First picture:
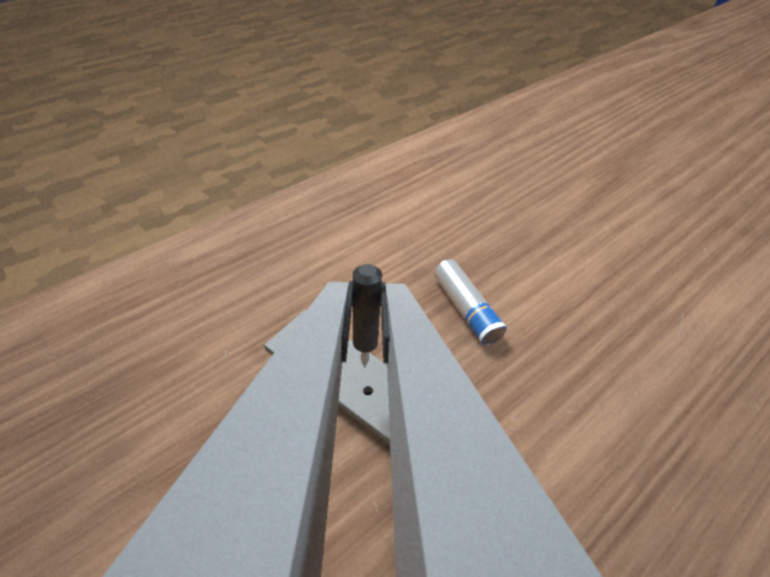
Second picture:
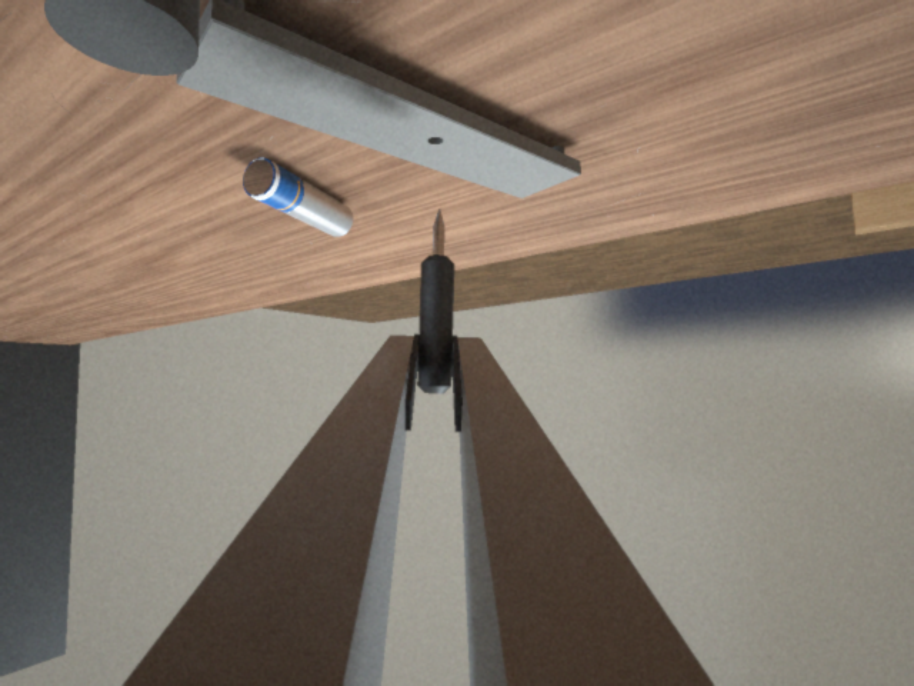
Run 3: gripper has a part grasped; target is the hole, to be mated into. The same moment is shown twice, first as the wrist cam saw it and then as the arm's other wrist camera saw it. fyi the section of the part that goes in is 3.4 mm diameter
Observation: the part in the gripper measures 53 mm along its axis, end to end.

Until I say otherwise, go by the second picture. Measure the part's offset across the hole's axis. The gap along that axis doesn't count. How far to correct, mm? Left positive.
0.8 mm
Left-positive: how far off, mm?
-0.8 mm
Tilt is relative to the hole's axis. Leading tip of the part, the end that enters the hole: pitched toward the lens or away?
Toward the lens
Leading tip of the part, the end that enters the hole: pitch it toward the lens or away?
Away
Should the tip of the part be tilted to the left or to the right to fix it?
The tip should be tilted to the left.
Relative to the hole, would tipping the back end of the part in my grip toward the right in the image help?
Yes
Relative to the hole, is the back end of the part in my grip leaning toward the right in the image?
No
